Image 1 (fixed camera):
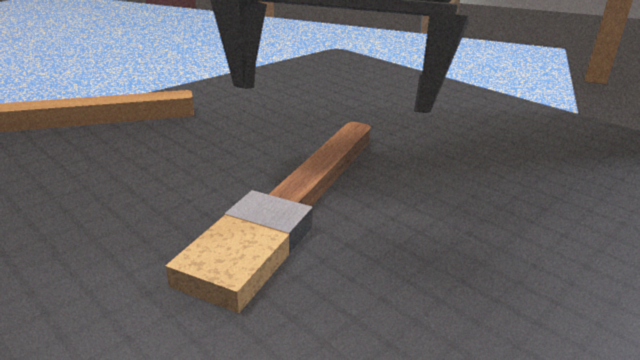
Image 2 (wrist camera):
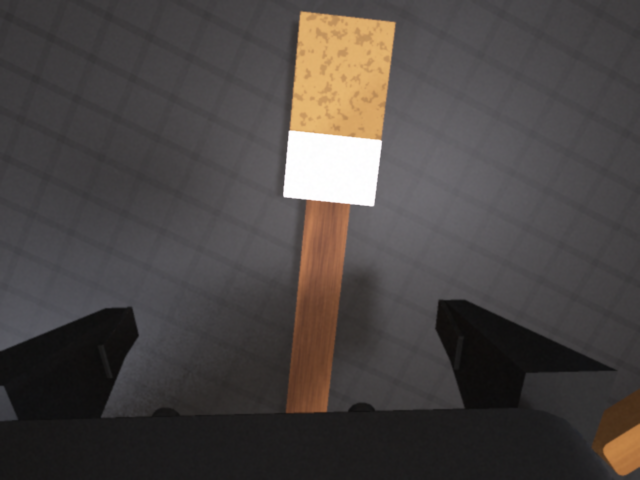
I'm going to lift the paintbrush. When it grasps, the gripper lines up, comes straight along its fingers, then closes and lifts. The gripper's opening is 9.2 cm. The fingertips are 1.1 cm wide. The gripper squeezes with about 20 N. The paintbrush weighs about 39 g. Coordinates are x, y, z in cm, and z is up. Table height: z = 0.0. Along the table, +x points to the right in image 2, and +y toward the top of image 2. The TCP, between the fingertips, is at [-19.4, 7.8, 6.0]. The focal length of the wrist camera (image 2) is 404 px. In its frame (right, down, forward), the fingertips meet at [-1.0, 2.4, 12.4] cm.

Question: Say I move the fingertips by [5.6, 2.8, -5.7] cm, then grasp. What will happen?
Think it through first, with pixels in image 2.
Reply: Open fingertips: [317, 213] and [527, 209]
Their height above the table: 0.3 cm
Way in: a finger hits the paintbrush at [315, 234].
Answer: A finger hits the paintbrush on the way in.
